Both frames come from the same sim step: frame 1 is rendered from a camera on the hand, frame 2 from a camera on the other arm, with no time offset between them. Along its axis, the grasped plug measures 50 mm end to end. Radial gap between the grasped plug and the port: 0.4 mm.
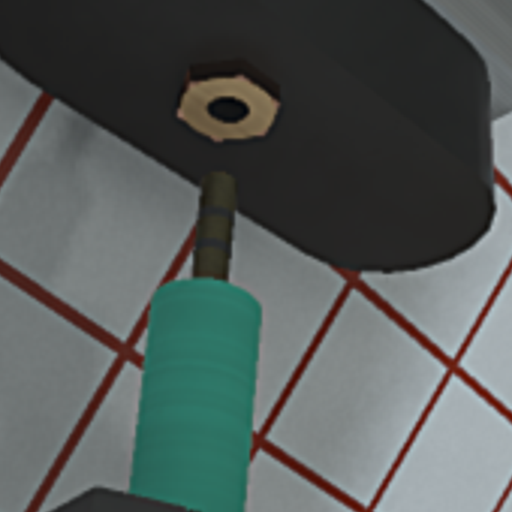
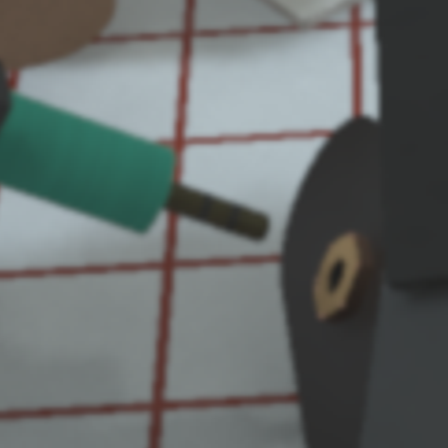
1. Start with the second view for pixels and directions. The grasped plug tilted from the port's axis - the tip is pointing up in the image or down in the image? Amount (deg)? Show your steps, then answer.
Tip at [266, 229]
30 mm back along its center line: [25, 145]
If it were straight, that would be at [29, 143]
The difference has a component of 2.9 px down in the image
At about 9.28 px/mm, that's 2.9 / 9.28 = 0.3 mm
Its tail end leans asin(0.3 / 30) = 1° that way, so its tip points up in the image
So: 1 degree up
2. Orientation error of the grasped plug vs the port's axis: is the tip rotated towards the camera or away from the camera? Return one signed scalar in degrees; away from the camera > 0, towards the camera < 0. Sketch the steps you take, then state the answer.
If it were straight, the grasped plug would be seen about 68° from end-on
It's seen about 71° from end-on
Its tail end leans 71 - 68 = 3° away from the camera, so its tip points towards the camera
So: -3
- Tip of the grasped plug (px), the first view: [220, 178]
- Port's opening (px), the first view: [228, 109]
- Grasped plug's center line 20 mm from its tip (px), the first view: [200, 365]
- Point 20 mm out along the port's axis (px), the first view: [222, 285]
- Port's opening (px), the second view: [336, 275]
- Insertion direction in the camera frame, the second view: [0.86, 0.39, 0.34]
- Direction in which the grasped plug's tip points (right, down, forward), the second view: [0.88, 0.38, 0.29]
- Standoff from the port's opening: 9.8 mm
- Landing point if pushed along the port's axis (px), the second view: [339, 256]
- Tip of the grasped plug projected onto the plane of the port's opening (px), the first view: [223, 94]
